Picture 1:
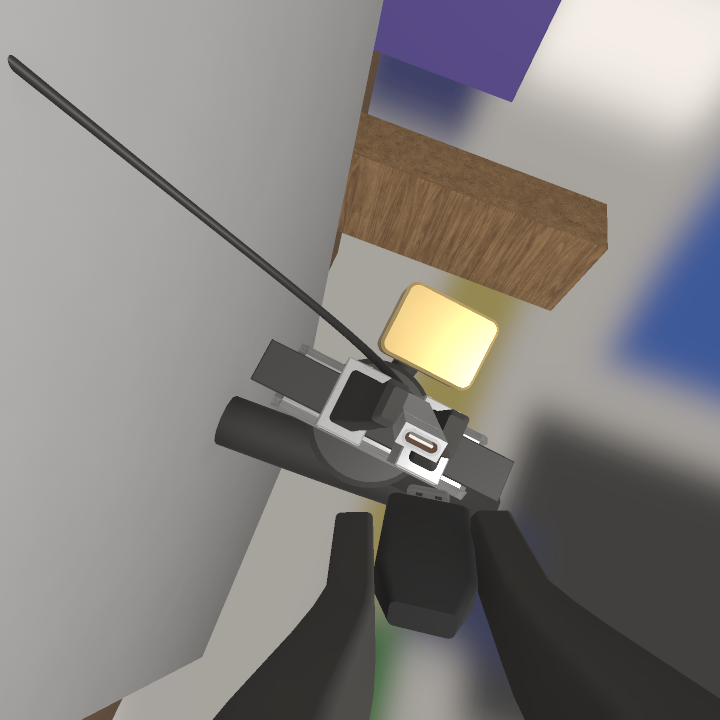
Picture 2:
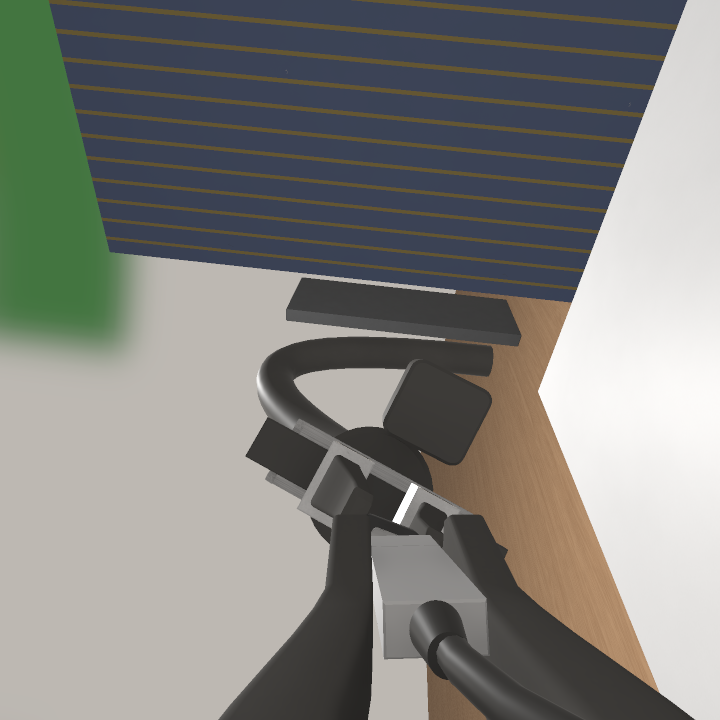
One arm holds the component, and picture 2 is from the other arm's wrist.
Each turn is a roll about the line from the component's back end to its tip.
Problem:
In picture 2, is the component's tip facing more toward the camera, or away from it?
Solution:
Toward
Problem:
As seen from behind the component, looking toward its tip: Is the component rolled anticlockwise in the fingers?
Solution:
No
